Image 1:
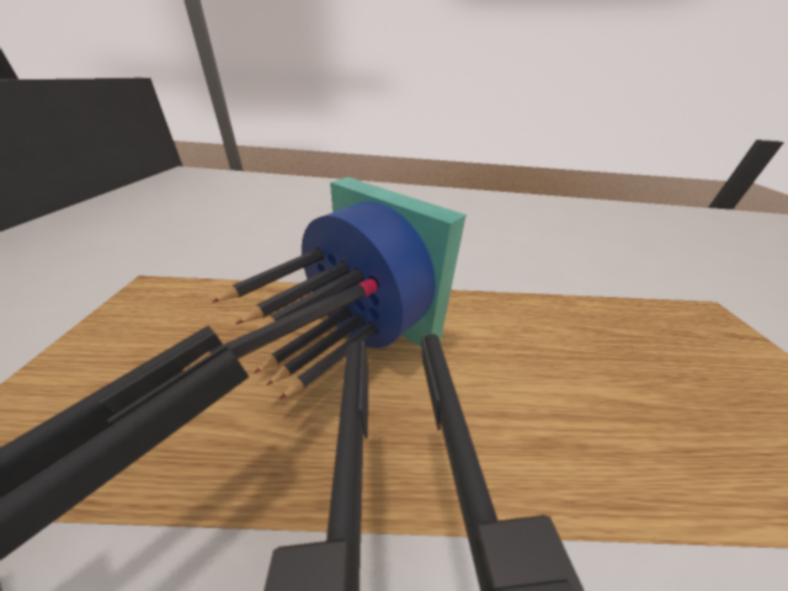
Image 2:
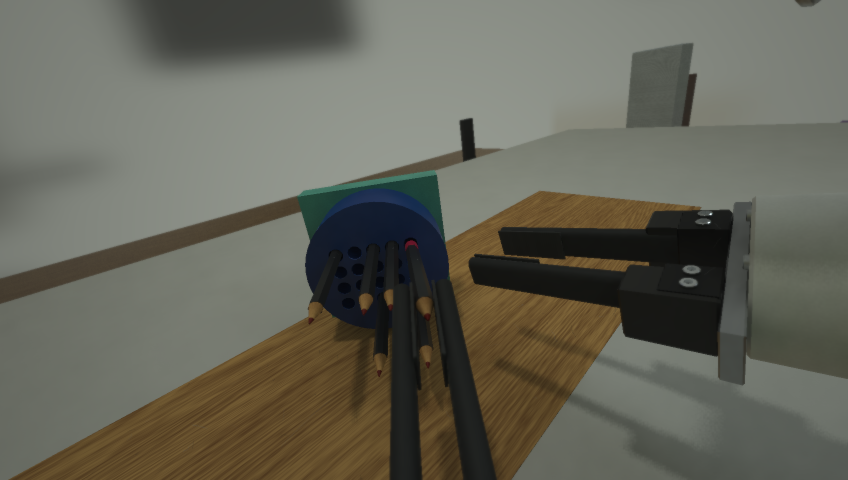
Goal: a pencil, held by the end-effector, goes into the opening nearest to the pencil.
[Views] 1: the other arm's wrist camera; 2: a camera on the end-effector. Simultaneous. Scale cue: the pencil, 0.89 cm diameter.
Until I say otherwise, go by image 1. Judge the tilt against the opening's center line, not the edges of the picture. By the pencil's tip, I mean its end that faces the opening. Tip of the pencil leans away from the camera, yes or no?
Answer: Yes

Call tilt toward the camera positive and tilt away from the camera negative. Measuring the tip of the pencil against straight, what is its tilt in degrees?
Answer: -8°

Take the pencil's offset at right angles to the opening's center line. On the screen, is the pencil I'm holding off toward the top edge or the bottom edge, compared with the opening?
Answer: bottom

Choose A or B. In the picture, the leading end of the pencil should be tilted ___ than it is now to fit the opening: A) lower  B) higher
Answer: B

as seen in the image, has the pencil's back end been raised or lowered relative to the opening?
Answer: it's been raised.
